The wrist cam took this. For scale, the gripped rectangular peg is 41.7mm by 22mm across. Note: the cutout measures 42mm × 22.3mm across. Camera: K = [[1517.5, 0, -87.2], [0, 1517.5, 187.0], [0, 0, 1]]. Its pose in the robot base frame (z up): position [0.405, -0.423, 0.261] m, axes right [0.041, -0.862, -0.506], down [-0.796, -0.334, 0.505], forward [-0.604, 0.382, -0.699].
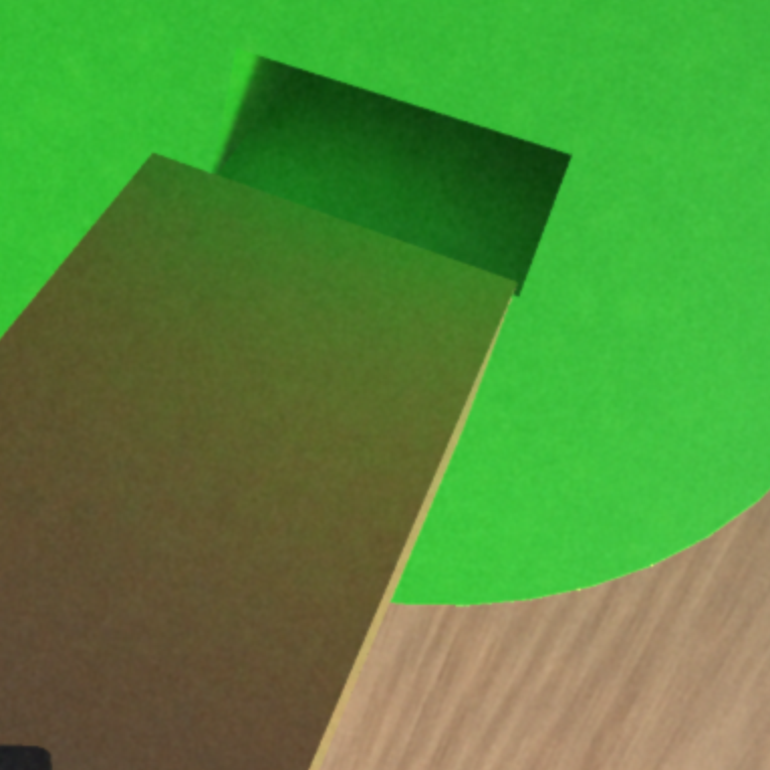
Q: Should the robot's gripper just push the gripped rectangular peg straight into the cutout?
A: Yes. It's lined up and straight, so push it straight in.
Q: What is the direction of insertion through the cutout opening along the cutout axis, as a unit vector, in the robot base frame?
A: [0.00, 0.00, -1.00]
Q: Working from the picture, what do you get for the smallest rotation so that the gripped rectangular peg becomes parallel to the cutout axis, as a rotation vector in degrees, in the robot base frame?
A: [0, 0, 0]
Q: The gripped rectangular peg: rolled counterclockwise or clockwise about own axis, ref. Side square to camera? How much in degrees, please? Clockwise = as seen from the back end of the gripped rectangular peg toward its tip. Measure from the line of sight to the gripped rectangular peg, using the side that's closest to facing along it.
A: Counterclockwise, 12 degrees
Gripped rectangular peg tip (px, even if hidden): (309, 284)
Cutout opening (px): (376, 171)
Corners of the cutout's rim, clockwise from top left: (236, 48), (572, 154), (519, 297), (208, 186)
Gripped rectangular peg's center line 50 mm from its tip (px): (130, 582)
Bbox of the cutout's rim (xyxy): [208, 48, 572, 297]
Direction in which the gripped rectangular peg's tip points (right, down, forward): [0.51, -0.51, 0.69]
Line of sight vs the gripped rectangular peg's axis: 40 degrees
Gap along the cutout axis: 26.3 mm
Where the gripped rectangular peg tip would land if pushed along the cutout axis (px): (376, 171)
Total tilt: 0 degrees
